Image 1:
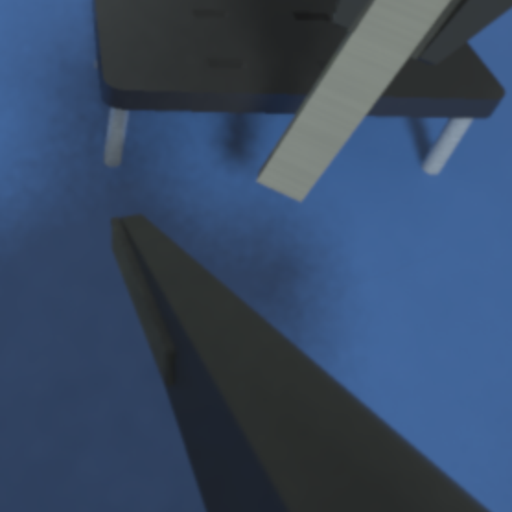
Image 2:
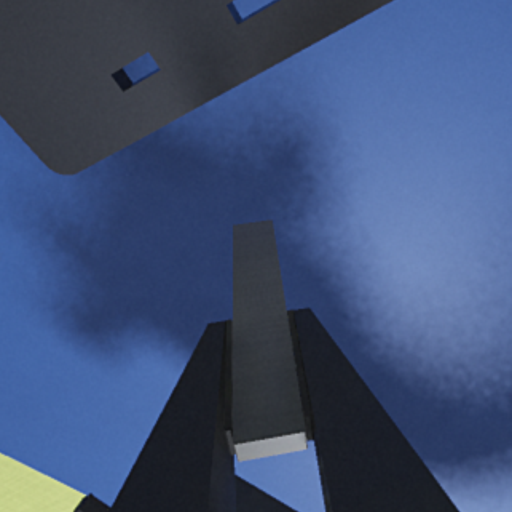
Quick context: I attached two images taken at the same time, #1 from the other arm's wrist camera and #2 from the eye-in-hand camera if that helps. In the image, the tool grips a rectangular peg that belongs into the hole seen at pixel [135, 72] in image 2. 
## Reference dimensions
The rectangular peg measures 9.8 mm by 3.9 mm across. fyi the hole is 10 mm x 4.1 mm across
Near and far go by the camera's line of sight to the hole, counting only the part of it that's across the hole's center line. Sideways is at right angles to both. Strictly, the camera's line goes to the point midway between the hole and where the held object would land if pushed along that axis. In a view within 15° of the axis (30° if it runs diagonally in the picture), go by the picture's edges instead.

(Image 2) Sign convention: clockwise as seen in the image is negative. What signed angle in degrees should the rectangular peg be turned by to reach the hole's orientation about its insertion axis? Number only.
23.7
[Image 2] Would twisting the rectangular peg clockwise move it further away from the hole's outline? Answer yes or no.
Yes
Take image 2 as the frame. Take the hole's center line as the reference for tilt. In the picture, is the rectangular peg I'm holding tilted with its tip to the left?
Yes
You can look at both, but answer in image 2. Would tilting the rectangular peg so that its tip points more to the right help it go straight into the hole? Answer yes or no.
yes
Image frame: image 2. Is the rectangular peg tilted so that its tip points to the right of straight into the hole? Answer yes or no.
no
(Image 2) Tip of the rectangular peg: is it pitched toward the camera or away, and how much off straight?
Away, 9.3°
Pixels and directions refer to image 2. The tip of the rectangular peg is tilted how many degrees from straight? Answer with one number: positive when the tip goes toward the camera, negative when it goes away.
-9.3°
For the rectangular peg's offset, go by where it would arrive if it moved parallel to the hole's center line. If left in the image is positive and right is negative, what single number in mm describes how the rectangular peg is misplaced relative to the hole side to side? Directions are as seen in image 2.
-38.5 mm
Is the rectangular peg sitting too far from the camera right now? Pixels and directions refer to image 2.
Yes
